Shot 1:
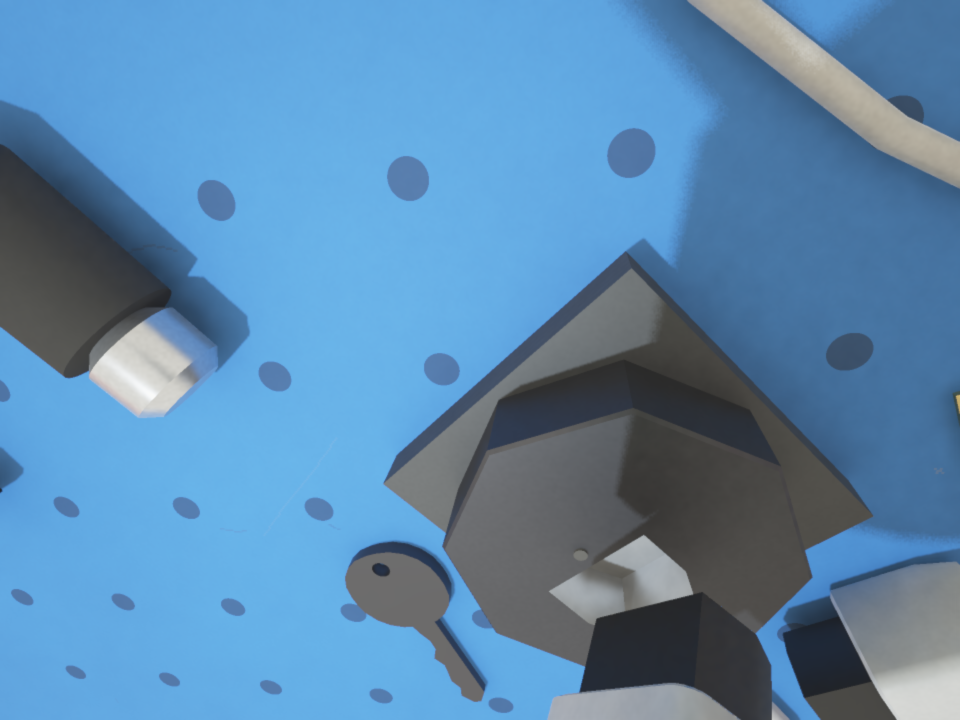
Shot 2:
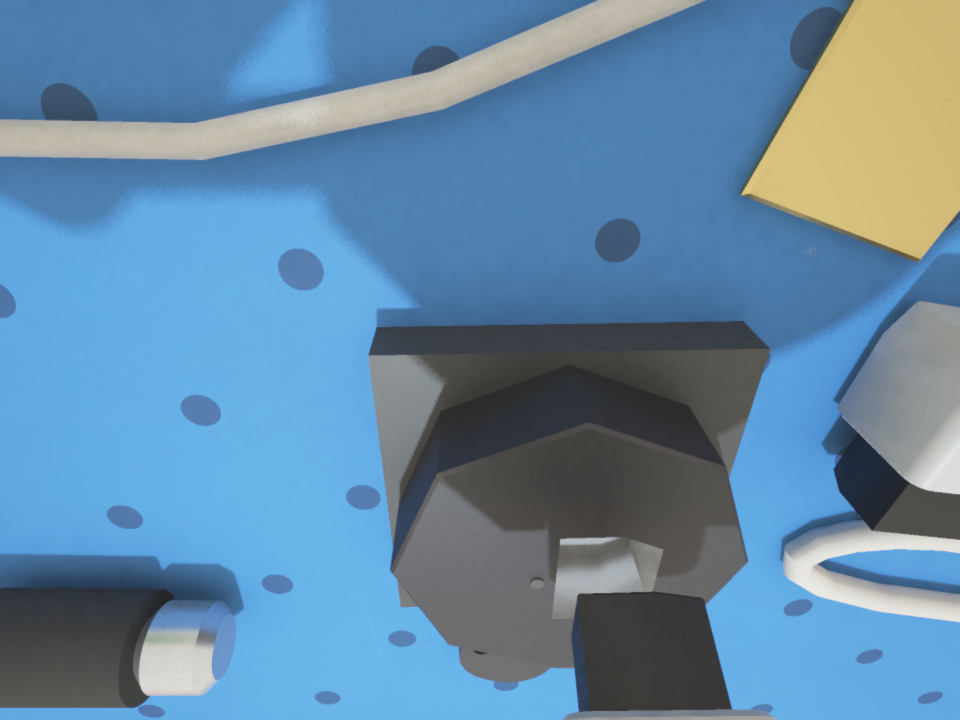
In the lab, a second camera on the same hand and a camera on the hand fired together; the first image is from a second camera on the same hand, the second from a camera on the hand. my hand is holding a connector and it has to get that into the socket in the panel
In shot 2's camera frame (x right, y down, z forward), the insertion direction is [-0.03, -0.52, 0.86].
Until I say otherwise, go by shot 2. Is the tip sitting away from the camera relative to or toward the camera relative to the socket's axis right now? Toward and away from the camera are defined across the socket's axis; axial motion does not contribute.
toward
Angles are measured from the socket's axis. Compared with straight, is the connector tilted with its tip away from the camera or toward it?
It's tilted with its tip toward the camera.
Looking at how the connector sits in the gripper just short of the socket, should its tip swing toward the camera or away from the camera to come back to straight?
Its tip should swing 17.1° away from the camera.
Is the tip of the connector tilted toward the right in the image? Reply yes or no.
yes
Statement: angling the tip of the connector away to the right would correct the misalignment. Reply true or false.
false
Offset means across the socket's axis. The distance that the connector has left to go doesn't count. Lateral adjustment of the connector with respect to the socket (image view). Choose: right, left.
Left
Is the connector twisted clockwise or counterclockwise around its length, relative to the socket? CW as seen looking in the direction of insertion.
counterclockwise
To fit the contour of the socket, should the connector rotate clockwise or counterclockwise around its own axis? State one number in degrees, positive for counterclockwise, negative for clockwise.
-5.3
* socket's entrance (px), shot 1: [628, 593]
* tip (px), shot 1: [686, 637]
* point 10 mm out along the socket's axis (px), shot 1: [635, 656]
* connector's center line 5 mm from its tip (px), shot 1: [682, 678]
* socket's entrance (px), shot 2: [605, 580]
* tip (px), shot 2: [632, 614]
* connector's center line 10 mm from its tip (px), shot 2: [649, 712]
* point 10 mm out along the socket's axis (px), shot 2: [623, 646]
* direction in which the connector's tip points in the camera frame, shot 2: [0.00, -0.76, 0.65]
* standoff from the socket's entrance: 10.8 mm
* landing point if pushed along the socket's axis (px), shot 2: [611, 542]
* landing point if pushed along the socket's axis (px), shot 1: [672, 567]
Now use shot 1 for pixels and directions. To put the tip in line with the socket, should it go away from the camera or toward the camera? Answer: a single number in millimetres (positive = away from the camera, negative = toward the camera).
4.7
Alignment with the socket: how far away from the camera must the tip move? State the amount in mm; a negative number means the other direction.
4.7
